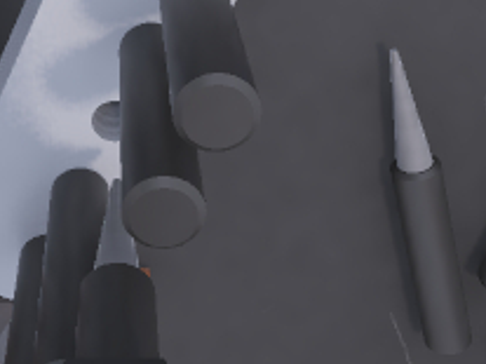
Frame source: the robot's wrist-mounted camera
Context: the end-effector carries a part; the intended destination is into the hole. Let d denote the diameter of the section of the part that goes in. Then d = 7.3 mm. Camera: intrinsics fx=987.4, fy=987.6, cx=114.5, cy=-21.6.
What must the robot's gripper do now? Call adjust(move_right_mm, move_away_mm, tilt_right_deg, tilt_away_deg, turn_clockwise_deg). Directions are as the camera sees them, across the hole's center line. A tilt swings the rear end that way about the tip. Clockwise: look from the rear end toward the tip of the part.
adjust(-0.3, -4.4, 0, 0, 0)
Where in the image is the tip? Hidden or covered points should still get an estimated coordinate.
(116,182)
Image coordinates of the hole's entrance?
(114,121)
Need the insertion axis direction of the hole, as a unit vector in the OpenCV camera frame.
[0.00, -0.36, 0.93]
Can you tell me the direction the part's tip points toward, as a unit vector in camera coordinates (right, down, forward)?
[0.00, -0.36, 0.93]
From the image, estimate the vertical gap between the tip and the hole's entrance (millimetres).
12.0
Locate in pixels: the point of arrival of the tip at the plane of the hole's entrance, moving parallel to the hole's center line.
(116,143)
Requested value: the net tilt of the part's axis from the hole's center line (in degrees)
0
